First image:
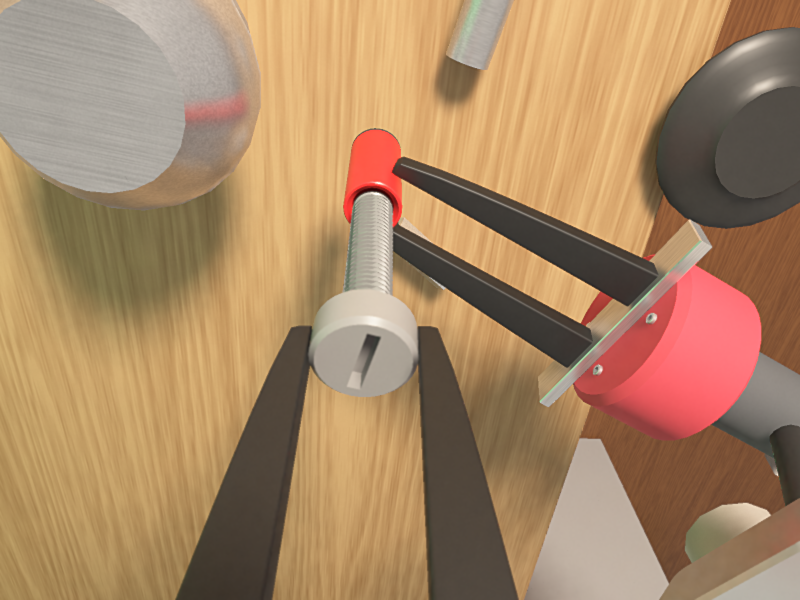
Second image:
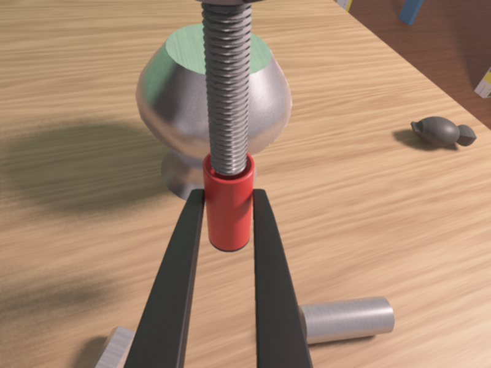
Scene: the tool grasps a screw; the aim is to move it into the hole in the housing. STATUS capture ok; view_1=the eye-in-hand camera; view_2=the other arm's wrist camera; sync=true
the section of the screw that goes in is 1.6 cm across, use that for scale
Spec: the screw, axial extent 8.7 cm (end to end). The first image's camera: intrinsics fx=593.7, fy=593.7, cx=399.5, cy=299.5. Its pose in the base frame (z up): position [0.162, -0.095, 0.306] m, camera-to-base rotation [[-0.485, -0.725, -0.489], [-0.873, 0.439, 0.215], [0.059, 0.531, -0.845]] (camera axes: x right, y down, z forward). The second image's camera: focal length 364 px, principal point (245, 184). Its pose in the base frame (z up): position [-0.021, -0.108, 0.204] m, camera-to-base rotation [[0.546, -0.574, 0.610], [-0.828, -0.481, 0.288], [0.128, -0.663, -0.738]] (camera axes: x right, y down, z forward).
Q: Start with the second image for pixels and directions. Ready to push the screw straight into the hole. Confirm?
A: Yes. It's lined up and straight, so slide it straight in.
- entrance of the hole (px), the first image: (372, 209)
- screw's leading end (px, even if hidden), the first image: (372, 209)
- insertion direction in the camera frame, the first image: [-0.01, -0.60, 0.80]
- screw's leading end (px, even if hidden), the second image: (228, 163)
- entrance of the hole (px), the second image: (228, 163)
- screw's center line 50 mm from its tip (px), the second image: (227, 59)
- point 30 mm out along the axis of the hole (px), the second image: (227, 107)
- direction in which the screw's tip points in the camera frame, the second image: [-0.03, 0.67, 0.74]
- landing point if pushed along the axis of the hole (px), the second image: (228, 163)
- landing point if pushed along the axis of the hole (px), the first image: (372, 209)
